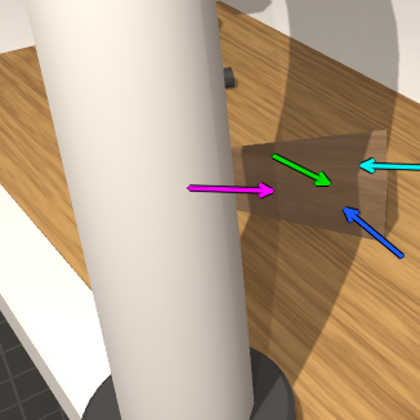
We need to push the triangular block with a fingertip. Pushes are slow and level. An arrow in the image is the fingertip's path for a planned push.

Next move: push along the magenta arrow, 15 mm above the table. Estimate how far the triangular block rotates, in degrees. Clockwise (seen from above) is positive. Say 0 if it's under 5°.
0
